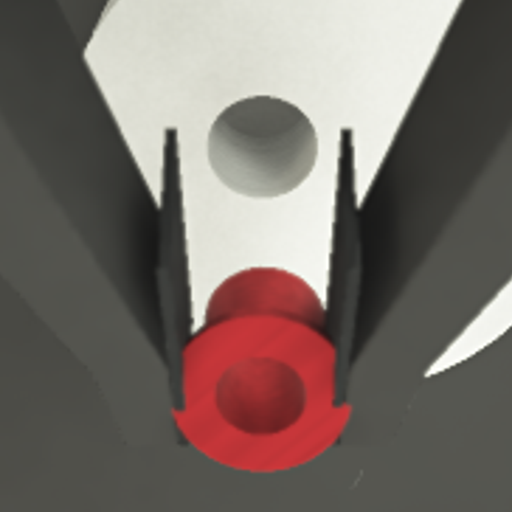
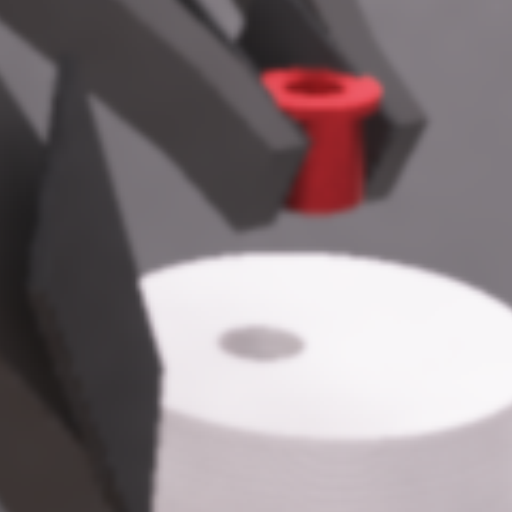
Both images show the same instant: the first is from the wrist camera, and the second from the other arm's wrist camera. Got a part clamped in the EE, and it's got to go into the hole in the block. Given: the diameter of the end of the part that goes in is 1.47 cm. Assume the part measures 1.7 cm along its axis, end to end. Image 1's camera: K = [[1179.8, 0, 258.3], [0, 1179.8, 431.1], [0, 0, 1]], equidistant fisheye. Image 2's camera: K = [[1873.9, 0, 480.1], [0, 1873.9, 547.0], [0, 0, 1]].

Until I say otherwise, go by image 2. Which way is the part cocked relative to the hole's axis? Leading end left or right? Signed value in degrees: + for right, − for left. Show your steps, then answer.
Leading end at (314, 199)
10 mm back along its center line: (314, 136)
If it were straight, that would be at (317, 136)
The difference has a component of 3.0 px left
At about 6.55 px/mm, that's 3.0 / 6.55 = 0.5 mm
Its tail end leans asin(0.5 / 10) = 3° that way, so its leading end points right
Answer: 3
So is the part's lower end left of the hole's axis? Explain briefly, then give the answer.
Leading end at (314, 199), hole at (261, 343)
Gap along the axis ≈ 28.4 mm
Pushed straight in, it lands at (306, 366)
Its miss has a component of 45.8 px right
Scale that way ≈ 6.09 px/mm
Offset = 45.8 / 6.09 = 7.5 mm
Answer: no
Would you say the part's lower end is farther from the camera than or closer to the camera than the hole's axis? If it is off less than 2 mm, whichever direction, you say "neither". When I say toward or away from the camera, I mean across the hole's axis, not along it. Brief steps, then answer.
Image 2: leading end at (314, 199), hole at (261, 343)
Image 1: leading end at (264, 321), hole at (262, 148)
Let g be the gap along the axis, d the offset away from image 2's camera, and s the offset to the right in image 2
s ≈ 7.5 mm
In image 2 it looks 22.7 mm out along the axis: 0.92 g + 0.4 d - 0.01 s = 22.7
In image 1 it looks 21.0 mm out along the axis: 0.37 g - 0.7 d + 0.61 s = 21.0
Solving: g = 28.4 mm, d = -8.4 mm
Answer: closer
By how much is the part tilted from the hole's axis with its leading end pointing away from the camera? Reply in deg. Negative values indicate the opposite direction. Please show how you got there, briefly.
Leading end at (314, 199)
10 mm back along its center line: (314, 136)
If it were straight, that would be at (317, 136)
The difference has a component of 0.2 px farther from the camera
At about 2.01 px/mm, that's 0.2 / 2.01 = 0.1 mm
Its tail end leans asin(0.1 / 10) = 1° that way, so its leading end points closer to the camera
Answer: -1
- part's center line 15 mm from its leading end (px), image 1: (261, 385)
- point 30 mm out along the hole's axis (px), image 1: (263, 244)
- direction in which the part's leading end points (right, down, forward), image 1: [0.03, -0.55, 0.83]
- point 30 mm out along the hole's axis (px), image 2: (267, 169)
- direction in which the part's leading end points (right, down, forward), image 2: [-0.04, 0.87, 0.49]
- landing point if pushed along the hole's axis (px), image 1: (264, 221)
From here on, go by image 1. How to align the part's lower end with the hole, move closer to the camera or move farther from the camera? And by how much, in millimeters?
closer, 11.2 mm
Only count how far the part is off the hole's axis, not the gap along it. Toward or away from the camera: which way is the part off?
Away from the camera
